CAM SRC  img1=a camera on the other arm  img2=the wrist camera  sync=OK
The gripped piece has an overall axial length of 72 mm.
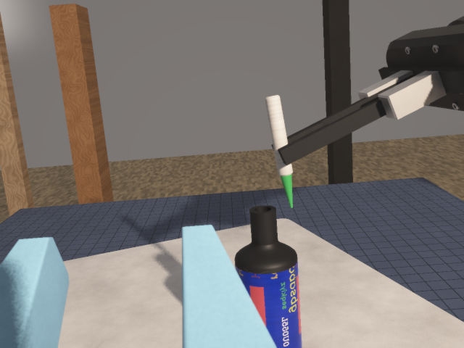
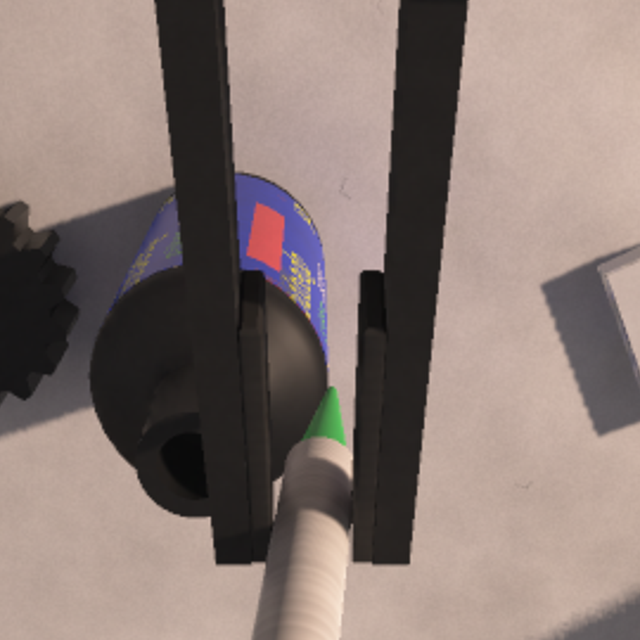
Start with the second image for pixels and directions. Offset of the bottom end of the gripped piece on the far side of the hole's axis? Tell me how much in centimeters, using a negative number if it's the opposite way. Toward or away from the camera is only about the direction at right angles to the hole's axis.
-1.73
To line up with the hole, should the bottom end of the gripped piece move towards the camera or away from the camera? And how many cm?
1.73 cm away
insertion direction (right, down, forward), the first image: [0.08, 0.97, 0.22]
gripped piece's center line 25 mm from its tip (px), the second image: (319, 477)
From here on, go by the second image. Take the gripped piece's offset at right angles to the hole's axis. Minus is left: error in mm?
20.0 mm
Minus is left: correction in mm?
-20.0 mm
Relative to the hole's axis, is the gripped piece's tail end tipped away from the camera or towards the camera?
away
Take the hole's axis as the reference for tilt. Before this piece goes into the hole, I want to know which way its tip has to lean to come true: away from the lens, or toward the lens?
Away from the lens
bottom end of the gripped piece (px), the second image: (332, 391)
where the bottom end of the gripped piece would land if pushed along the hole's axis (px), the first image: (292, 216)
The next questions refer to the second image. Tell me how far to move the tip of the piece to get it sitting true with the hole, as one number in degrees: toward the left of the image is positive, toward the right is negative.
4°
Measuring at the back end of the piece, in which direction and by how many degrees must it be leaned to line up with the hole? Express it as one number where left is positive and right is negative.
-4°
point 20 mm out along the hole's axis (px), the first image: (260, 181)
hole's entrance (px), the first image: (262, 209)
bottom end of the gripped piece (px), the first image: (291, 207)
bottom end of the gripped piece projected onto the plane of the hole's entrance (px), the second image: (331, 377)
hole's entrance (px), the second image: (193, 466)
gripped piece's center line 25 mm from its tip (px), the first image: (284, 169)
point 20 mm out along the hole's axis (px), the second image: (181, 523)
